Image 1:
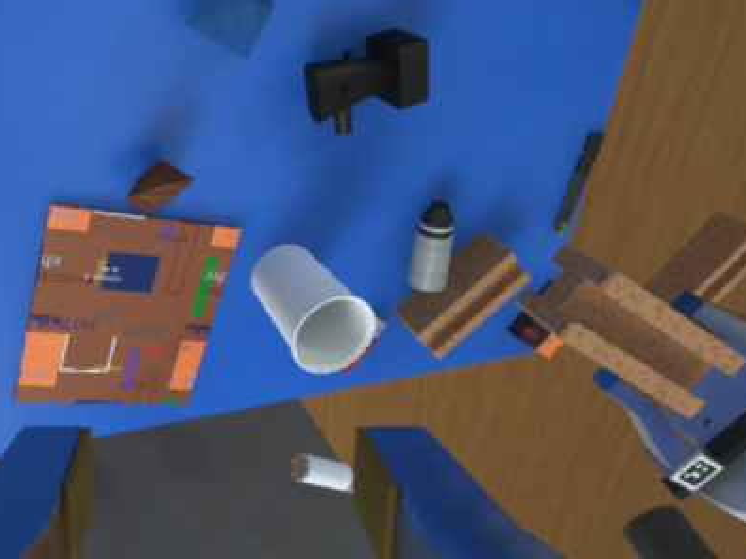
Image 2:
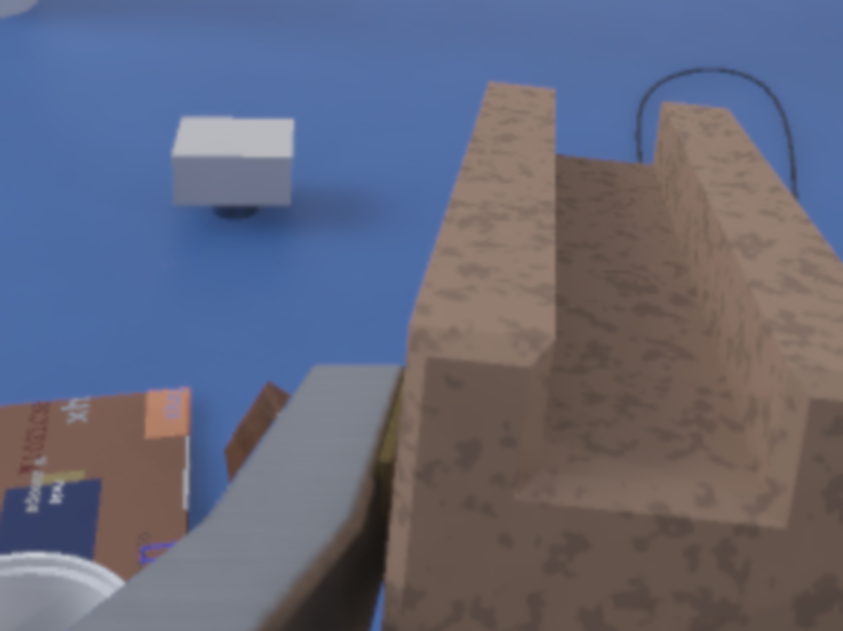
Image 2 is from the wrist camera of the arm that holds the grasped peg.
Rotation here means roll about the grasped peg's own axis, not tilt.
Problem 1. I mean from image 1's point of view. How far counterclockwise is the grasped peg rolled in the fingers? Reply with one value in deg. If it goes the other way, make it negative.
7
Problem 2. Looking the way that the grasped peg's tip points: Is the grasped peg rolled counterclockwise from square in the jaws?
No
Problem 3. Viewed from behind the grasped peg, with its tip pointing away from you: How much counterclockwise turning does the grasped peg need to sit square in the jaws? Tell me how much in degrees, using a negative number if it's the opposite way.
7
